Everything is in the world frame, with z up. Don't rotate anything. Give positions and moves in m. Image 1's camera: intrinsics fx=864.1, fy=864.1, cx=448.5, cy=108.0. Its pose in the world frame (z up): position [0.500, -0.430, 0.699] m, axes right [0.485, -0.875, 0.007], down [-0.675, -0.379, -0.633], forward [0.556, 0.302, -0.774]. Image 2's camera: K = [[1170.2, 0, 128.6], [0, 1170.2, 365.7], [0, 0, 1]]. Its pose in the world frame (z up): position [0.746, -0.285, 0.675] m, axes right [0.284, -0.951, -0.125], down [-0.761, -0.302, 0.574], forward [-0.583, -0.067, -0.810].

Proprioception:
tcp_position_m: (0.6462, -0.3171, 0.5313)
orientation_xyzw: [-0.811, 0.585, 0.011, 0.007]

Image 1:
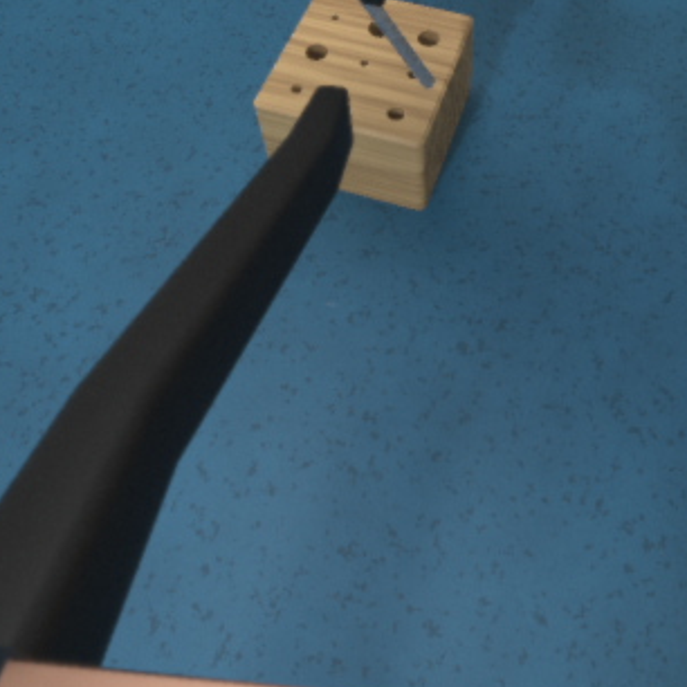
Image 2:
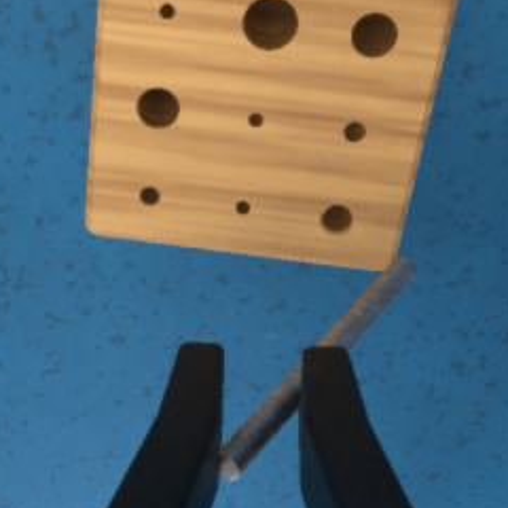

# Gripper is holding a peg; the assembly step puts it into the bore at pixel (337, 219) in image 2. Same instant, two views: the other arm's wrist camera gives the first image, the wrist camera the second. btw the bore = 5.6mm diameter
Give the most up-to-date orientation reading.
[-0.811, 0.585, 0.011, 0.007]
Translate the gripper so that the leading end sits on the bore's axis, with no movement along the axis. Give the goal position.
(0.6425, -0.3062, 0.5313)
